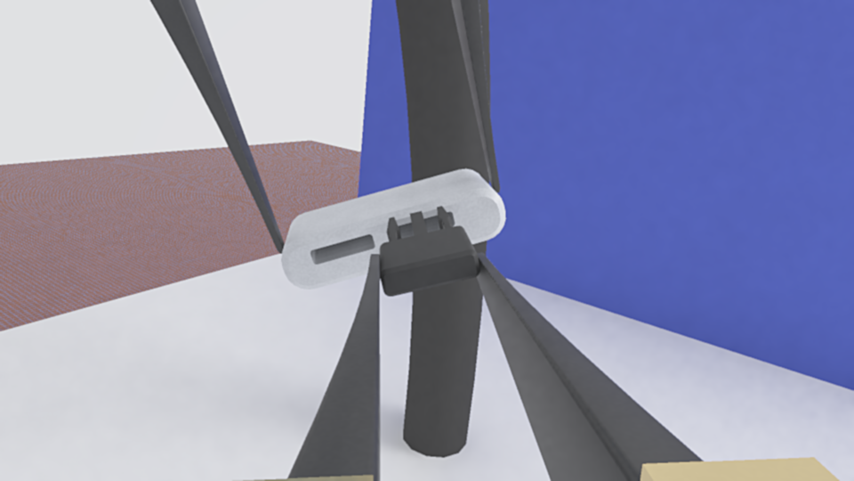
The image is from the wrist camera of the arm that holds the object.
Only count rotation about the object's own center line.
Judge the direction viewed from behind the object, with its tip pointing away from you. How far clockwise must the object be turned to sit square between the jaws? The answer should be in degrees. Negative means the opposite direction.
13.0

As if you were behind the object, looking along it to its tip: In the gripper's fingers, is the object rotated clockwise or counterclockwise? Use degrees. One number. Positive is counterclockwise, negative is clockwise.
13.0

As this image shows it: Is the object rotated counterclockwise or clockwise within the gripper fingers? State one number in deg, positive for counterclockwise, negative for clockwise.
13.0

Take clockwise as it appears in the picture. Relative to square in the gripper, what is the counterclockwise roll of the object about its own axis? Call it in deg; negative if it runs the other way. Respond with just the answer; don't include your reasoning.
13.0
